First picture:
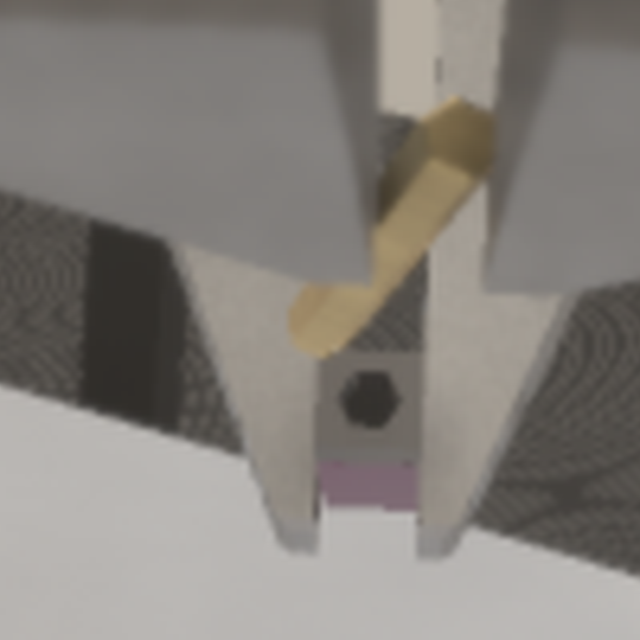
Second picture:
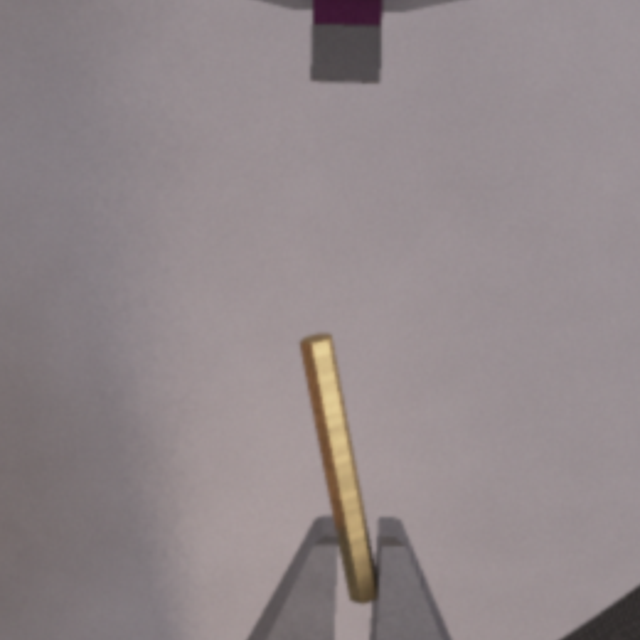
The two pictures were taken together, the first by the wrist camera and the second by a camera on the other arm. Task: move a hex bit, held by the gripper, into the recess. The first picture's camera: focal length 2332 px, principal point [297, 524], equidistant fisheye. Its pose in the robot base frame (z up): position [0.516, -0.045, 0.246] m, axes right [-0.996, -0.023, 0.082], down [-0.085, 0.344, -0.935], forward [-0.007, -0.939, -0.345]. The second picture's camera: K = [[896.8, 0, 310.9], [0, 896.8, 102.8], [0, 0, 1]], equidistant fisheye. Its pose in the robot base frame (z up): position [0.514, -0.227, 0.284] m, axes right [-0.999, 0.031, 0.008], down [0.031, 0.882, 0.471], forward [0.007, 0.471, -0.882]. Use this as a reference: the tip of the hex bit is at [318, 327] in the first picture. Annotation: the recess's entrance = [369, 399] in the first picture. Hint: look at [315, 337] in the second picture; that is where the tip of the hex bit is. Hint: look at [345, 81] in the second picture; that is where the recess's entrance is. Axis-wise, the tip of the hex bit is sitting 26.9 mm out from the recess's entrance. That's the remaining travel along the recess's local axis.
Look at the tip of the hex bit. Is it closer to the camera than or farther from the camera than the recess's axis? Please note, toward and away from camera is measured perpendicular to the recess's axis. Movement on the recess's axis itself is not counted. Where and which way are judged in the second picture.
farther
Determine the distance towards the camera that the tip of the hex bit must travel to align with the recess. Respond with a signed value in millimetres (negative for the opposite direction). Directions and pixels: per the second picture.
2.1
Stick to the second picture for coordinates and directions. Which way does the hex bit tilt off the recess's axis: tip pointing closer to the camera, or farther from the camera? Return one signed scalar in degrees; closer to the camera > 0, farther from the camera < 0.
0
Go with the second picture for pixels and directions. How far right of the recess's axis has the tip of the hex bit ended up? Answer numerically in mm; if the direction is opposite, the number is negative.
-2.3
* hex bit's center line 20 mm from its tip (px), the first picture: [398, 221]
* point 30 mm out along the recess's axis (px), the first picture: [364, 275]
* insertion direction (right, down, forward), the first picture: [0.04, 0.16, 0.99]
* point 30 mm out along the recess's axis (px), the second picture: [336, 371]
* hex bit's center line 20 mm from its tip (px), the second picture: [347, 506]
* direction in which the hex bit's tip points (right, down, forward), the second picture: [-0.18, -0.98, 0.03]
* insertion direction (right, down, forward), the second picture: [0.03, -1.00, 0.01]
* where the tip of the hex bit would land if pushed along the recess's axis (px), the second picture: [323, 81]
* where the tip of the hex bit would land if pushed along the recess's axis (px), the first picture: [331, 429]
